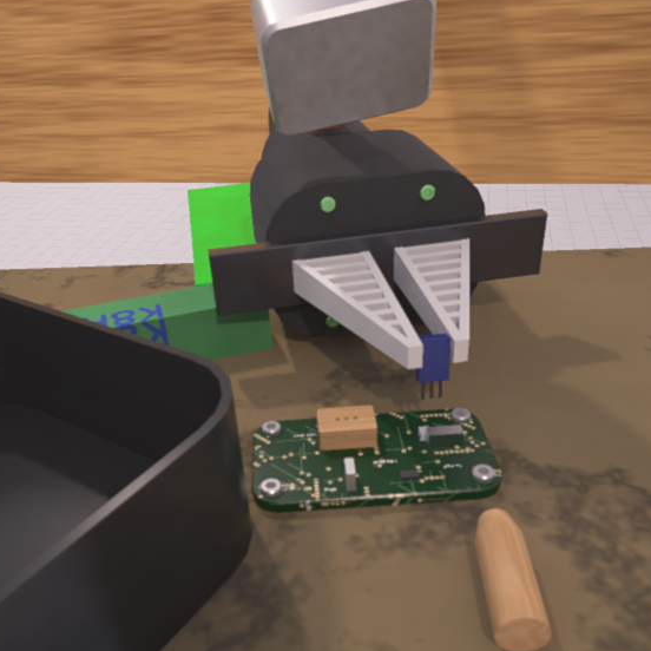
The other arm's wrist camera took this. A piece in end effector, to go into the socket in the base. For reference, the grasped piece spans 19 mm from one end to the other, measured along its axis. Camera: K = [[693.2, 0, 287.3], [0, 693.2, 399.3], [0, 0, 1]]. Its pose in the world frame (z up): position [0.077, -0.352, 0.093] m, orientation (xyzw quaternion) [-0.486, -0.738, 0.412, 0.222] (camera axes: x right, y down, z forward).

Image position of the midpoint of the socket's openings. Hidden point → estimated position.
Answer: (346, 418)
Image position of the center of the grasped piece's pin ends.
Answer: (431, 398)
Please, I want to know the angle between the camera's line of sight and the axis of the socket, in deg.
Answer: 54°
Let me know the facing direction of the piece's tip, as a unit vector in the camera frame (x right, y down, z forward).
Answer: [0.05, 0.91, 0.40]
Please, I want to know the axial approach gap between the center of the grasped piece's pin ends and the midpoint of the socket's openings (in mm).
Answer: 7.1 mm
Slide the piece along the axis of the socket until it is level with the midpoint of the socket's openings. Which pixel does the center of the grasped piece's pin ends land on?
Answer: (430, 418)
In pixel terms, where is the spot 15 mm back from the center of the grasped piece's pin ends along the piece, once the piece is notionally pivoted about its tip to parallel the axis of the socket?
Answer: (433, 353)
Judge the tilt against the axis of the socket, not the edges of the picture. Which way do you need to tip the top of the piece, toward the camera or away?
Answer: toward
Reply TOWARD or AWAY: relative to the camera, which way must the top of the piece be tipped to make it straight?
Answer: TOWARD
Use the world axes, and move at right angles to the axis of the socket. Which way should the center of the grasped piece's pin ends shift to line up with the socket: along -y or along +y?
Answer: -y
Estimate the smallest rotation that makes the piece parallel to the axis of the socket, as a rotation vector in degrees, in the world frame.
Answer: [-3, 10, 0]
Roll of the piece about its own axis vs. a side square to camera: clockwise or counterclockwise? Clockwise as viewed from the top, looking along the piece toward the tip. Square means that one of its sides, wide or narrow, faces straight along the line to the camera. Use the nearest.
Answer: counterclockwise
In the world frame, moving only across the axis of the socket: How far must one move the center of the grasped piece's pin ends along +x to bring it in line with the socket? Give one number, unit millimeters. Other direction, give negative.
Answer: 8.3
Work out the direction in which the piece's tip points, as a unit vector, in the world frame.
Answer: [0.18, 0.06, -0.98]
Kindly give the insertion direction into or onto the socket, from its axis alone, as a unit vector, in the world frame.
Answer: [0.00, 0.00, -1.00]
